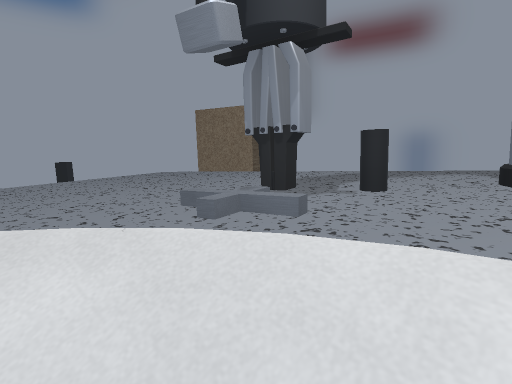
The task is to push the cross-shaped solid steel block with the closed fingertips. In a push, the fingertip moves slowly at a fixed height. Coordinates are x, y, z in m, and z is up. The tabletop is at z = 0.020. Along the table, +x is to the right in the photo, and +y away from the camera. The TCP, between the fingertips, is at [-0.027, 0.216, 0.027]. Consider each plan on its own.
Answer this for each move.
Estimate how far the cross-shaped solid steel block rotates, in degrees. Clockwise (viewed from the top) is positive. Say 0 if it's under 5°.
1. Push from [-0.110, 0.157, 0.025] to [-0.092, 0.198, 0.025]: 30
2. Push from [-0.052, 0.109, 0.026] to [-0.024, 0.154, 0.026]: -30
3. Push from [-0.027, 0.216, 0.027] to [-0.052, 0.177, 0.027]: 0
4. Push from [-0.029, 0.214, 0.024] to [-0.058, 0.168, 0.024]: 0
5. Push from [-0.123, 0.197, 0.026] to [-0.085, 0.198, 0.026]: 13
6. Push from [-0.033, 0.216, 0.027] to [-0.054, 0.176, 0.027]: 0
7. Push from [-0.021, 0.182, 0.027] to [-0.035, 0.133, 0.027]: 33
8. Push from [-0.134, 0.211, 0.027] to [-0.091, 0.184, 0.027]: 0
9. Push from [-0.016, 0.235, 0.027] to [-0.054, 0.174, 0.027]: 0
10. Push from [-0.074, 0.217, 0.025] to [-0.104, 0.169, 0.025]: -39
